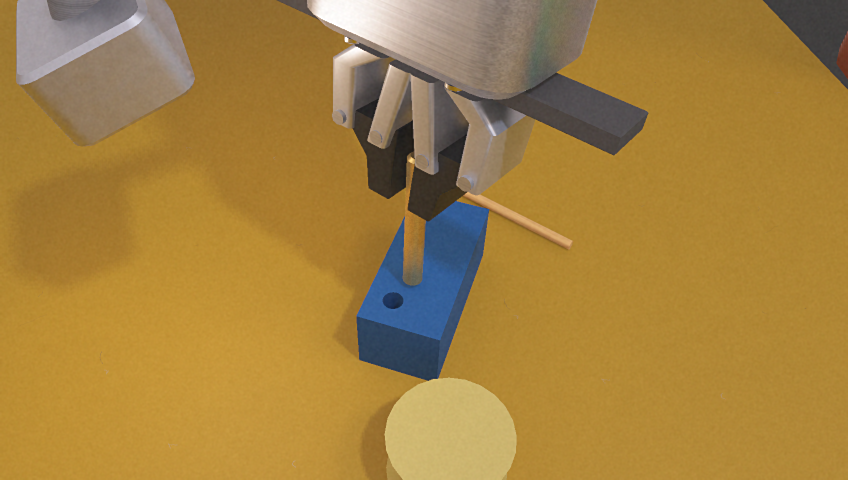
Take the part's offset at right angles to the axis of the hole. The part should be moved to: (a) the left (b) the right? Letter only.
a
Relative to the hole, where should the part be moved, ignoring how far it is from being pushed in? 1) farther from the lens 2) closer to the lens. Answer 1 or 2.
2
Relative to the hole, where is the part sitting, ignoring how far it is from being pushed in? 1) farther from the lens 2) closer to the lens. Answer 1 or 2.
1
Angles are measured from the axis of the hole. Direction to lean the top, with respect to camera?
Toward the camera.
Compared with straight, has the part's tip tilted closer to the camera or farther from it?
Closer to the camera.
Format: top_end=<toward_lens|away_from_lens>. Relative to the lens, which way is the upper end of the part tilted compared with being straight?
top_end=away_from_lens
